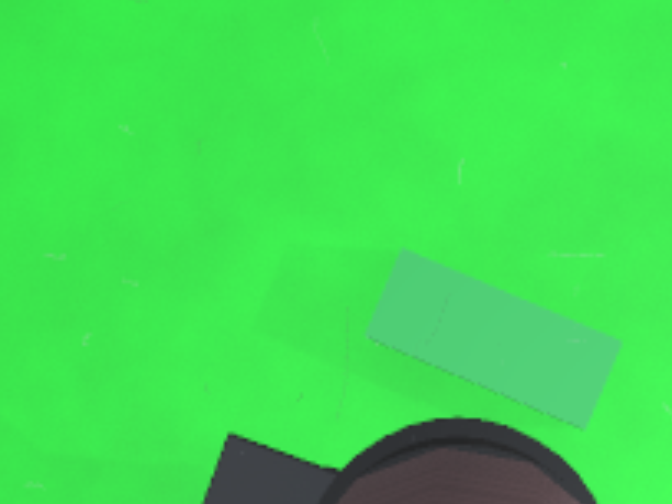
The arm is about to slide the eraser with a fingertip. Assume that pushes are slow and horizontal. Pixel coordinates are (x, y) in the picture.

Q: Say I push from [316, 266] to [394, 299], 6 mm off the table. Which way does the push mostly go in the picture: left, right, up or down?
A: right

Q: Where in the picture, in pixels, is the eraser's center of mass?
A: [492, 339]

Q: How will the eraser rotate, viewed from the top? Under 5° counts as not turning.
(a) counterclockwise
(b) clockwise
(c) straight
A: c
